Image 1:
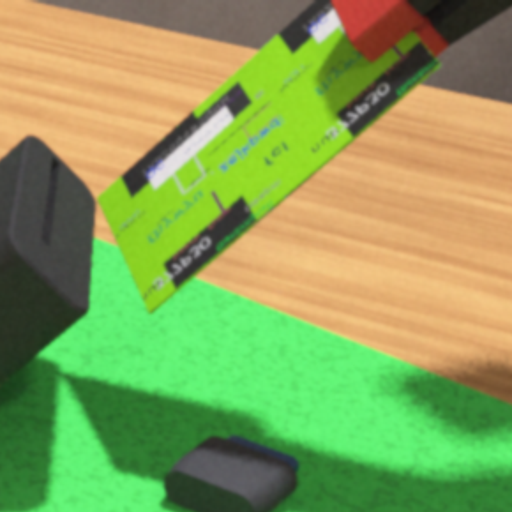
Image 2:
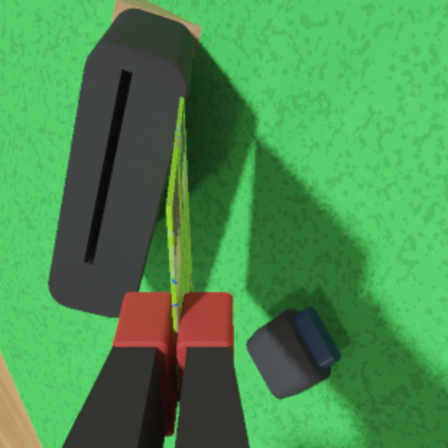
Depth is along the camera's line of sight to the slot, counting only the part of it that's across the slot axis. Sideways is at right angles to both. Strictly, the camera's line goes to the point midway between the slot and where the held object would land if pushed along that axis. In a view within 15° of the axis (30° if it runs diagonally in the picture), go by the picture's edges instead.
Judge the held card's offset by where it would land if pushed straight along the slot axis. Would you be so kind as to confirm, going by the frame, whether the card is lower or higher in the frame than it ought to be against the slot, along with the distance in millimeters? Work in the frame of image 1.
Lower, 21.7 mm

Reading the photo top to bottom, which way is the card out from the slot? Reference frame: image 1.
Toward the bottom

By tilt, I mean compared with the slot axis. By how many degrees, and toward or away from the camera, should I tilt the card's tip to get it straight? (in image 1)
4 degrees, away from the camera.

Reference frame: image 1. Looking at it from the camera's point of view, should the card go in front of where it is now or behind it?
front

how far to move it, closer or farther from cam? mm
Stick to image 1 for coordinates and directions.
closer, 6.3 mm

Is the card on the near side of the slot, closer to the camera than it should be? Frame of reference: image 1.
No
